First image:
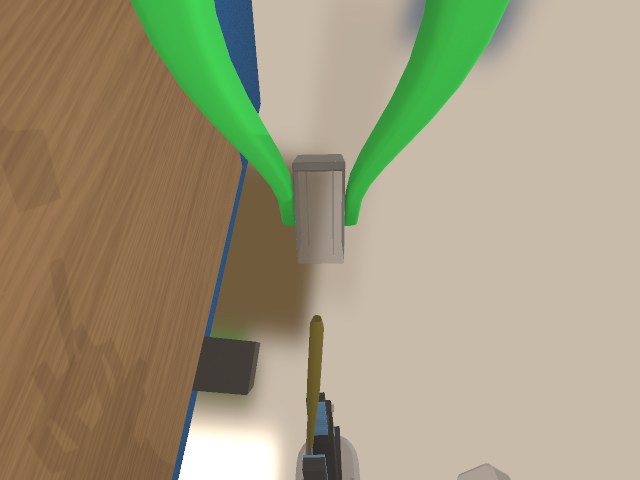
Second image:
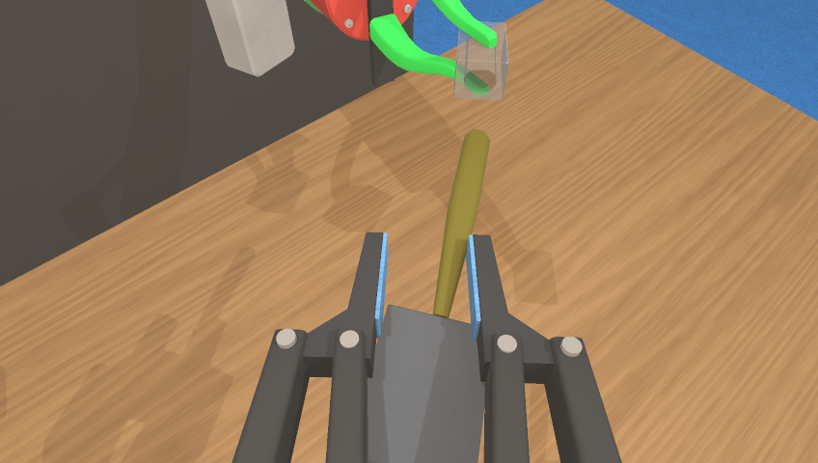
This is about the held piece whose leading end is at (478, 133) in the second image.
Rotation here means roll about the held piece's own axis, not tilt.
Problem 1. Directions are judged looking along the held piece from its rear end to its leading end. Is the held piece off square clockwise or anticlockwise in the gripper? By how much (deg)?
4° clockwise
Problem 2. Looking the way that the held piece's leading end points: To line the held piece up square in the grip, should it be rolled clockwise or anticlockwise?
anticlockwise
